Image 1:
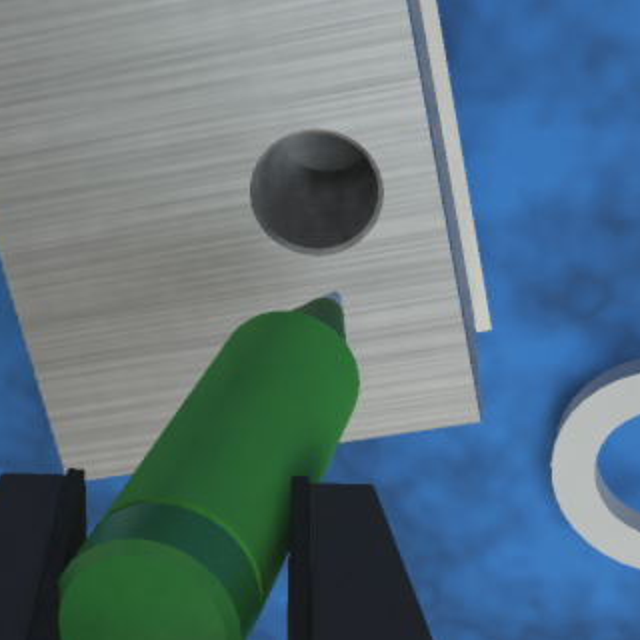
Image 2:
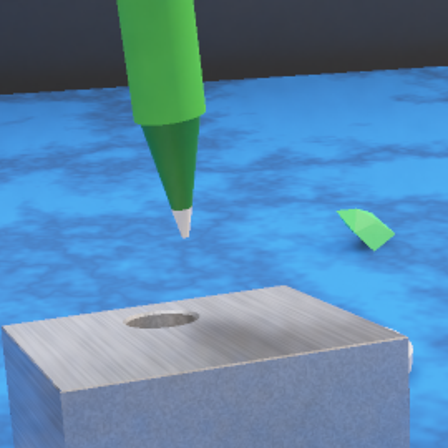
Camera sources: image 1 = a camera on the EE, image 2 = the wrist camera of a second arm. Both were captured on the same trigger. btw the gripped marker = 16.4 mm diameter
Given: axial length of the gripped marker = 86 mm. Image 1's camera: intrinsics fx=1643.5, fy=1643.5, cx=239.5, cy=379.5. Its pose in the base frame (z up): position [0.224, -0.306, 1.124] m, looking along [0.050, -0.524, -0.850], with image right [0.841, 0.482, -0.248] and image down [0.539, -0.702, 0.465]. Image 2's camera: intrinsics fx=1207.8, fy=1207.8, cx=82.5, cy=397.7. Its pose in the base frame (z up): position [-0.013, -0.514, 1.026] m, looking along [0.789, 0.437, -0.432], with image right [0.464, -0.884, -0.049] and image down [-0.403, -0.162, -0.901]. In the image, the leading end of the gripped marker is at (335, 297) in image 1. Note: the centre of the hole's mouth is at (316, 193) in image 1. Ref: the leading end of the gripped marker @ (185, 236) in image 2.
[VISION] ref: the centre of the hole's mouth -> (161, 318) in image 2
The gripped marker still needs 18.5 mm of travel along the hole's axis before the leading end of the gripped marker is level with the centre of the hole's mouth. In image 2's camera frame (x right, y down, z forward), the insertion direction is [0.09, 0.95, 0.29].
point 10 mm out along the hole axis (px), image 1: (312, 219)
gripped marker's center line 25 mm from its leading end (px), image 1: (295, 366)
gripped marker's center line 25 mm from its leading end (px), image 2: (171, 132)
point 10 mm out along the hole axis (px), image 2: (158, 277)
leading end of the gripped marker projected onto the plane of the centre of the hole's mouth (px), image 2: (190, 312)
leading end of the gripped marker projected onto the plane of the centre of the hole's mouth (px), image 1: (340, 244)
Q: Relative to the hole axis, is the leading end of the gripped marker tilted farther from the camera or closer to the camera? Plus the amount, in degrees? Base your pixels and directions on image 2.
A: 8.8° farther
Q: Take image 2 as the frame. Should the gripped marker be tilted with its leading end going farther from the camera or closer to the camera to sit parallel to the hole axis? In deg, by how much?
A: 8.8° closer
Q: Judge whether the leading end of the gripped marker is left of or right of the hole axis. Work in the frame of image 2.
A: right
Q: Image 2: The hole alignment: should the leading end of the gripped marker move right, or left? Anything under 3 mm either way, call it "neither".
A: left
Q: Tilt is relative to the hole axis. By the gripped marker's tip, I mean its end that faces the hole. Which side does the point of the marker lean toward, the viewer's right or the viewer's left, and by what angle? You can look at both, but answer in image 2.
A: The viewer's right, 3.6°
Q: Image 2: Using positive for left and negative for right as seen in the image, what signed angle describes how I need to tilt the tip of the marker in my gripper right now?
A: 3.6°
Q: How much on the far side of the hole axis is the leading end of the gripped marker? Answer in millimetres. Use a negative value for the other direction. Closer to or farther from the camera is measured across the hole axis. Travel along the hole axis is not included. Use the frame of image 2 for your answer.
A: 4
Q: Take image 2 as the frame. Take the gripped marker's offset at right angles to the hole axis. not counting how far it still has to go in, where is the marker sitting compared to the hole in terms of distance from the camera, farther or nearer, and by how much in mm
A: farther, 4 mm
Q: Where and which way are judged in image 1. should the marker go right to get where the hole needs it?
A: no
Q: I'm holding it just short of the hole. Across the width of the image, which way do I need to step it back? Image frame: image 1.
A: To the left.
